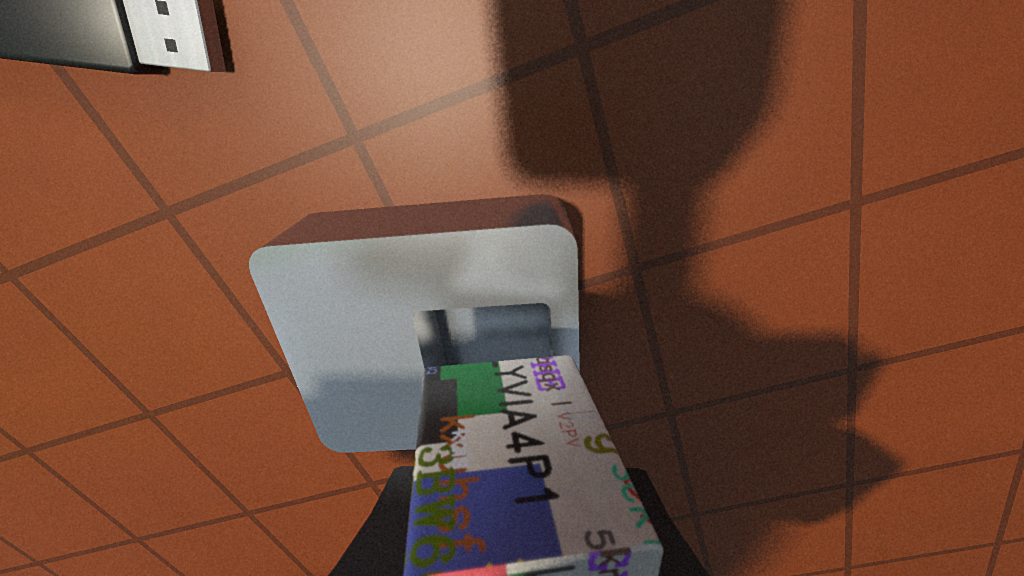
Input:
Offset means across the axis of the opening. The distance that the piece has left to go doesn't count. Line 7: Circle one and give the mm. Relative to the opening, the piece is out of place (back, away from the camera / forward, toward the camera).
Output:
Back, away from the camera, 3 mm
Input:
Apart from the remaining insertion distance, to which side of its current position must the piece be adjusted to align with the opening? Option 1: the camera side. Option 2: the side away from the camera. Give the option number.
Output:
1
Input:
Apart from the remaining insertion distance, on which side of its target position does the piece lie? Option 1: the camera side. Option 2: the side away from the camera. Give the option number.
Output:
2
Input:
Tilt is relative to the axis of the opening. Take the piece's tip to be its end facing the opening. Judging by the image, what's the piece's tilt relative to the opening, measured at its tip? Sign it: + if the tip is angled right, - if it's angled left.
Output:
-8°
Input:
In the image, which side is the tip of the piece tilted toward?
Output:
Left
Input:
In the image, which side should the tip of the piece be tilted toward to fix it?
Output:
Right
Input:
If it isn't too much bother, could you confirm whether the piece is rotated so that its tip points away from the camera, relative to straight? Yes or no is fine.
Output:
Yes
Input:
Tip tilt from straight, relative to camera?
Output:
4° away from the camera.
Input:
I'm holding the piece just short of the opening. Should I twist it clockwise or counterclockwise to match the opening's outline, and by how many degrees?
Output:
Counterclockwise, 5 degrees.
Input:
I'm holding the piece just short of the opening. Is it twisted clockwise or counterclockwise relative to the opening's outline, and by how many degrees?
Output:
Clockwise, 5 degrees.
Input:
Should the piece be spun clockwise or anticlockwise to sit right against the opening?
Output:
anticlockwise
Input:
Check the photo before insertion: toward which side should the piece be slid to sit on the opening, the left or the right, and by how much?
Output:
The left, 3 mm
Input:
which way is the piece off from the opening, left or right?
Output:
right
